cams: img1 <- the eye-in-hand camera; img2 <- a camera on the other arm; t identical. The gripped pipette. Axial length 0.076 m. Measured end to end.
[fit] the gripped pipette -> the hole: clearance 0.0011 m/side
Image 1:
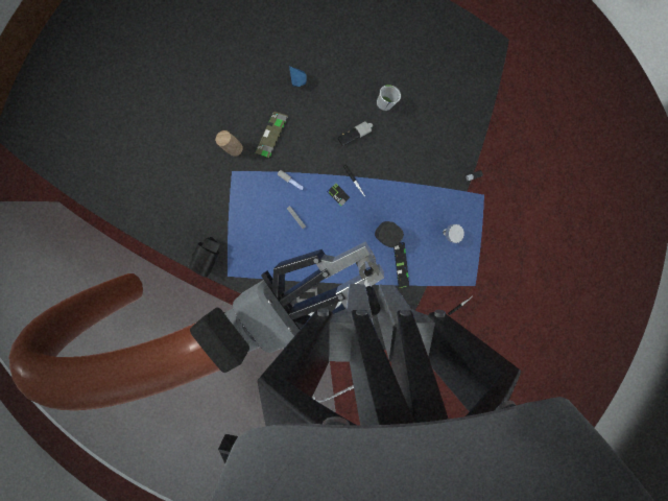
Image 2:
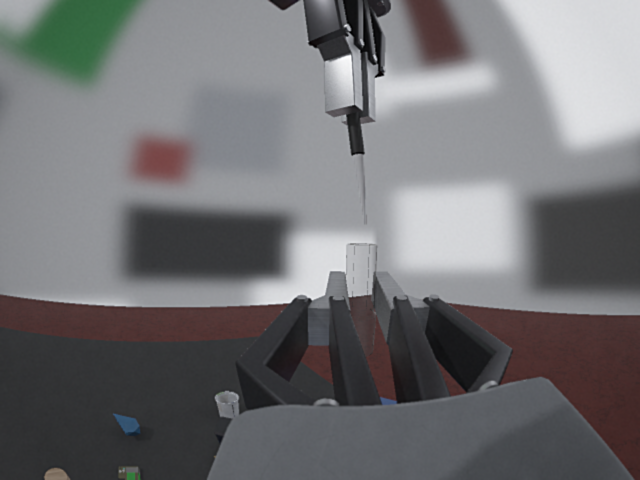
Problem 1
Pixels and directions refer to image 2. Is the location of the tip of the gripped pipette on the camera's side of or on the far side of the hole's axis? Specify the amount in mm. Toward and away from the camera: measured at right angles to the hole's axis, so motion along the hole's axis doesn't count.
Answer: 5 mm to the camera's side
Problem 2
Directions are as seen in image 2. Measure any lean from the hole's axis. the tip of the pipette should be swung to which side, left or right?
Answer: left
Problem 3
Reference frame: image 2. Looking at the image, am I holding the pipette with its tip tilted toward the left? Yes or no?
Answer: No
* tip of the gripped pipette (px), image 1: (365, 279)
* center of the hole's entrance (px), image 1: (369, 272)
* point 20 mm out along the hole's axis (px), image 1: (371, 279)
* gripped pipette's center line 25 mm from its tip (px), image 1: (367, 287)
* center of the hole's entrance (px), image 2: (361, 244)
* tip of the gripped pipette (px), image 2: (365, 224)
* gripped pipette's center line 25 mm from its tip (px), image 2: (360, 177)
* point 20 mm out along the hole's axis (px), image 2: (362, 207)
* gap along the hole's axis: 11 mm
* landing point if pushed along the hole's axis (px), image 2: (364, 245)
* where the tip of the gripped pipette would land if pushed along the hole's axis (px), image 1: (364, 275)
